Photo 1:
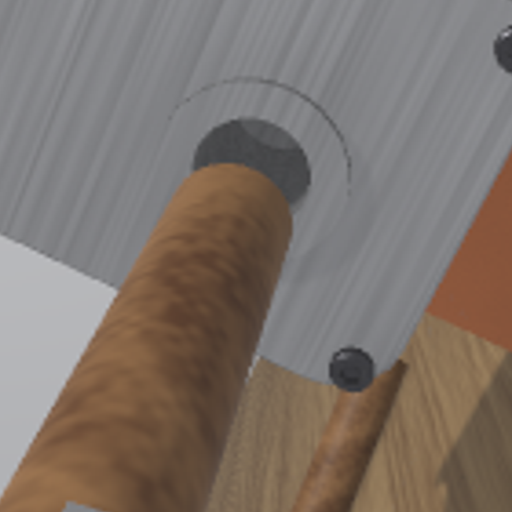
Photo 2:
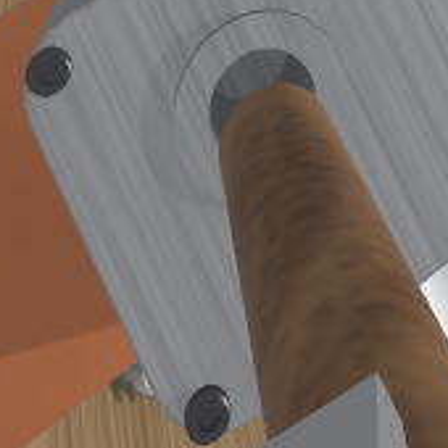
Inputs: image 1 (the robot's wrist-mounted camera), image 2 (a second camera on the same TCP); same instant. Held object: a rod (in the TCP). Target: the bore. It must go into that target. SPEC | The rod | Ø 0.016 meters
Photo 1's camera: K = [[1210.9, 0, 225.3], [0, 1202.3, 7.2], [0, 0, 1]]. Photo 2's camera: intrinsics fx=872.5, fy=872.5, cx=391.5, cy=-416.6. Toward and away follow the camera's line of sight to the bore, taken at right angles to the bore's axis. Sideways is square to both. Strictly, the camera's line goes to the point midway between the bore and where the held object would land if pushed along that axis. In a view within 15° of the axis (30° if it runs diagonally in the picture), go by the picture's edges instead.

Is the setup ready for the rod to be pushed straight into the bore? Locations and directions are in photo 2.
Yes. It's lined up and straight, so slide it straight in.
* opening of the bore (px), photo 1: (250, 174)
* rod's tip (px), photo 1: (230, 222)
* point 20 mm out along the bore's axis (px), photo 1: (223, 236)
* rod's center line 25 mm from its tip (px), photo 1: (187, 319)
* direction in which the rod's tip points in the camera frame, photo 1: [0.19, -0.25, 0.95]
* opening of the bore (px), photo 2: (263, 106)
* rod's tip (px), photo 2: (276, 146)
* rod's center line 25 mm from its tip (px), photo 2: (305, 231)
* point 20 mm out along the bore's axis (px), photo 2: (280, 157)
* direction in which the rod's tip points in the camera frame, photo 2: [-0.26, 0.22, 0.94]
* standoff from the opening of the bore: 16 mm
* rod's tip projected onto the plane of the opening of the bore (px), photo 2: (263, 107)
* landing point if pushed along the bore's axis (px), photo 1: (251, 174)
